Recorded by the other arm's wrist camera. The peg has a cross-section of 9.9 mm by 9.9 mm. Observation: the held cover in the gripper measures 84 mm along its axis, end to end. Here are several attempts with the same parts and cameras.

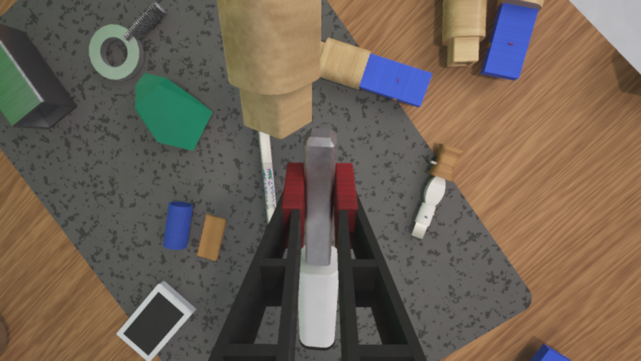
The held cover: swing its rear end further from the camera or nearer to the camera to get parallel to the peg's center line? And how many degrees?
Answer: 0.0°

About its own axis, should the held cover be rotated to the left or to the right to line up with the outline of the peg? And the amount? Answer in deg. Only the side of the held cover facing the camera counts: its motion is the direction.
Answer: right, 30.0°

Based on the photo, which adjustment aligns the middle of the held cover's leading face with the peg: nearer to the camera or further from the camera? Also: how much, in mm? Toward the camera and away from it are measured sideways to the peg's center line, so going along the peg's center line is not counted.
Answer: nearer, 1.2 mm

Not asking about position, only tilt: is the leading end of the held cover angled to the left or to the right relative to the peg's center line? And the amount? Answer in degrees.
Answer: 0.0°
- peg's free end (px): [320, 132]

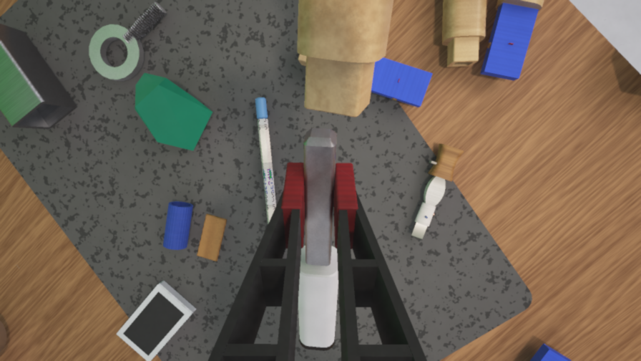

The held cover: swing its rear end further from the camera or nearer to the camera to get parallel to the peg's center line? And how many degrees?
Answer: nearer, 6.9°

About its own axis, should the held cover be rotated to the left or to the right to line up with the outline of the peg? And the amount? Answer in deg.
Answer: right, 14.9°

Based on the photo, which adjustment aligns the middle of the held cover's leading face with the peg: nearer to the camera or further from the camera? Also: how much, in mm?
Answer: further, 3.0 mm

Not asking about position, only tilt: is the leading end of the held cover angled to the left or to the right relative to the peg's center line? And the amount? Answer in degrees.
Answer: left, 2.7°
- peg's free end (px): [320, 132]

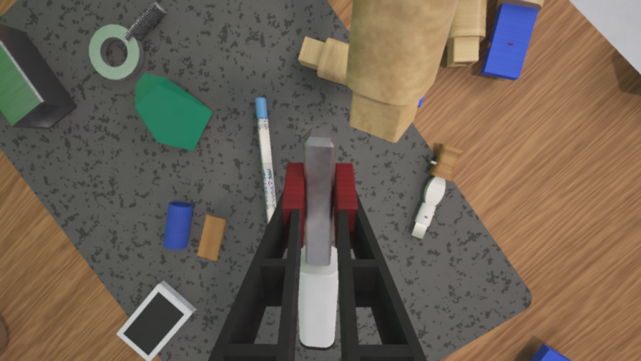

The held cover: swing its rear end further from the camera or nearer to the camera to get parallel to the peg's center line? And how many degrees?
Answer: further, 9.1°

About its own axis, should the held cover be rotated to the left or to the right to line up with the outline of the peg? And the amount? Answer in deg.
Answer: right, 26.6°

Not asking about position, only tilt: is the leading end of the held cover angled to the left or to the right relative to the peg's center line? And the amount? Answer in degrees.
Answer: left, 2.2°
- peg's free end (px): [320, 132]

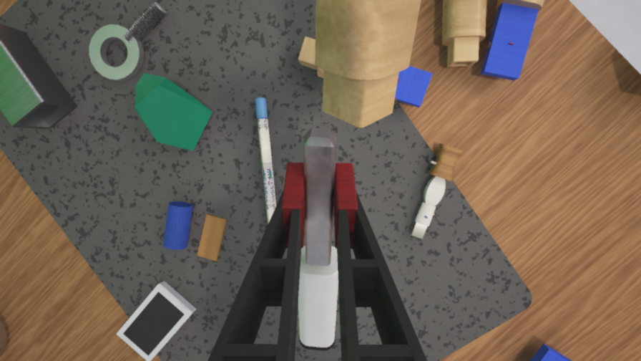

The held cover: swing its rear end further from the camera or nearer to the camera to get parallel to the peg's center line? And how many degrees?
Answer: further, 0.1°

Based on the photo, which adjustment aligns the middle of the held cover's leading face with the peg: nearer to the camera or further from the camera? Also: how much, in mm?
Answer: further, 0.7 mm

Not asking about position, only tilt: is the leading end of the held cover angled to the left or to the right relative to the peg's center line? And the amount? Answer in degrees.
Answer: left, 1.0°
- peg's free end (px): [320, 132]

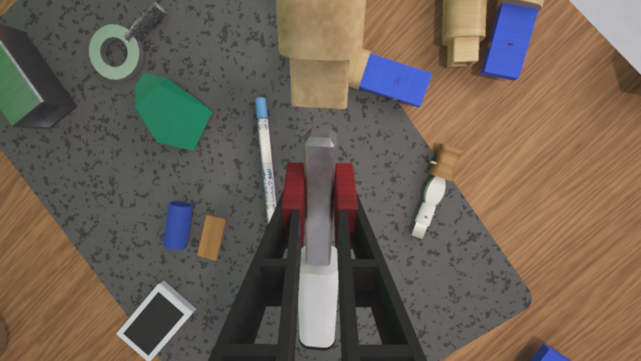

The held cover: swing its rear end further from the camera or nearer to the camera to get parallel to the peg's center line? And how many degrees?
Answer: 0.0°

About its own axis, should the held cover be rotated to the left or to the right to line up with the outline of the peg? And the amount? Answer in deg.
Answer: 0.0°

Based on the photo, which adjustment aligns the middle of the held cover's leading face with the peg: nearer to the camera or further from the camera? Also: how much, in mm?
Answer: 0.0 mm

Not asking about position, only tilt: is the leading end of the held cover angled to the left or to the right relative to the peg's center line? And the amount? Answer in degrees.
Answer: 0.0°
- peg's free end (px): [320, 132]

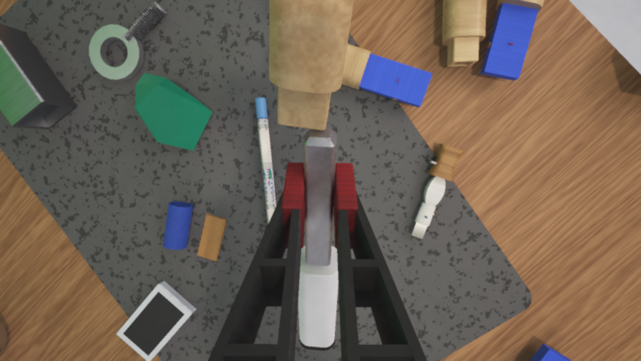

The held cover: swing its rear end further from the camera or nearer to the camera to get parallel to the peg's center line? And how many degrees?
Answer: further, 4.1°

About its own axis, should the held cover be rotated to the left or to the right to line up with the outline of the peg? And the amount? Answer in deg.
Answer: 0.0°

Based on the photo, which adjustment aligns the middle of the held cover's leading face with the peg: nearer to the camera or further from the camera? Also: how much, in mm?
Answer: nearer, 9.2 mm

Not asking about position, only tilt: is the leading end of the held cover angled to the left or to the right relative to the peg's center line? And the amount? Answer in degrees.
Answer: left, 4.8°
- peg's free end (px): [320, 132]

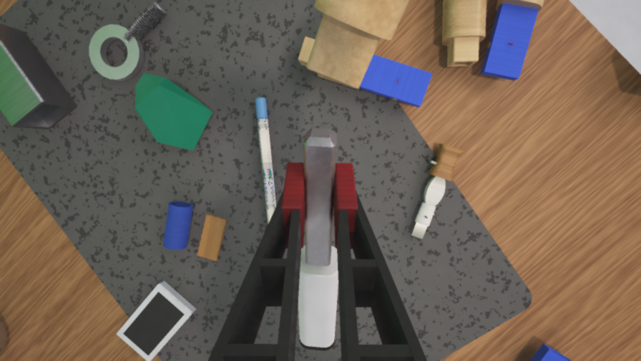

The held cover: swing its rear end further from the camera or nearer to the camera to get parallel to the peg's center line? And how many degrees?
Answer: nearer, 4.0°

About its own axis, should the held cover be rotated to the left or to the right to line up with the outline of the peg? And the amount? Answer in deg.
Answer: 0.0°

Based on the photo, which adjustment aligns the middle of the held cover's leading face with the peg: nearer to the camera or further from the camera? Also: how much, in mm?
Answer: nearer, 2.4 mm

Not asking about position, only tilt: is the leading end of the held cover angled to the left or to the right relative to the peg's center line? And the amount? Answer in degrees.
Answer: left, 19.6°
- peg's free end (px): [320, 132]

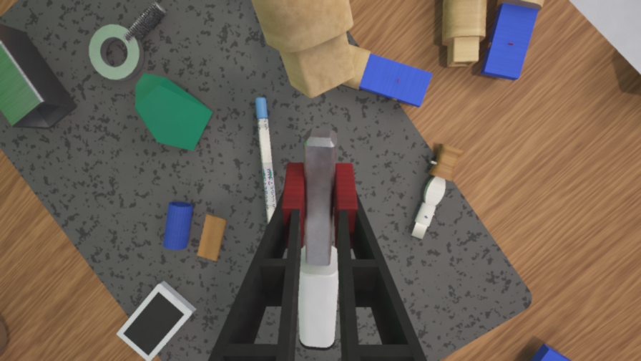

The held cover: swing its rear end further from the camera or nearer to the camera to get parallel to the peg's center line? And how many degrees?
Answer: further, 3.9°

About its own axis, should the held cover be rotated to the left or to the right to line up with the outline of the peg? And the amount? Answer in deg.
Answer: left, 32.1°

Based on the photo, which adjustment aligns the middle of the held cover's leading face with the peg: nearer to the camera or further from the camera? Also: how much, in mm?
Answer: nearer, 5.2 mm

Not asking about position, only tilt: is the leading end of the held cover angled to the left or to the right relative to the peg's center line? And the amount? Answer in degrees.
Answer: right, 16.1°
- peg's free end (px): [320, 132]
